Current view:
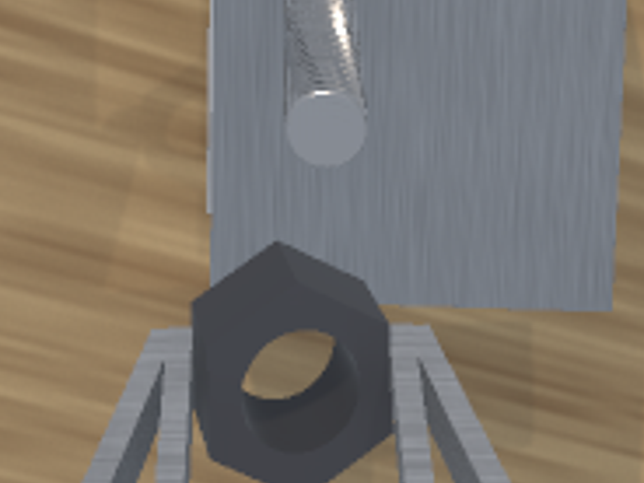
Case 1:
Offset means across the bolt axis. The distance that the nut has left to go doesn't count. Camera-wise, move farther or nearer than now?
Farther
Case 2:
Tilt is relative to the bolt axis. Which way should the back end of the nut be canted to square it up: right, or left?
It should be canted left.
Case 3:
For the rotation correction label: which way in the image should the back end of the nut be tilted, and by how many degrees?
Left, 13°
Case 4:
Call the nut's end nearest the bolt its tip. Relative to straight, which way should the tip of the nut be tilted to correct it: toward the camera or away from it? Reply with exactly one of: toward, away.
toward
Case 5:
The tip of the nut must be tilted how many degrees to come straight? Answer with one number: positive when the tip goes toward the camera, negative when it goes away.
+7°
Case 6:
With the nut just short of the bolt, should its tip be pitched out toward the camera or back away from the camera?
Out toward the camera
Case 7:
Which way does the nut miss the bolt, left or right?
left
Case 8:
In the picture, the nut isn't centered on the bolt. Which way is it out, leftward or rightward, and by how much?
Leftward, 5 mm
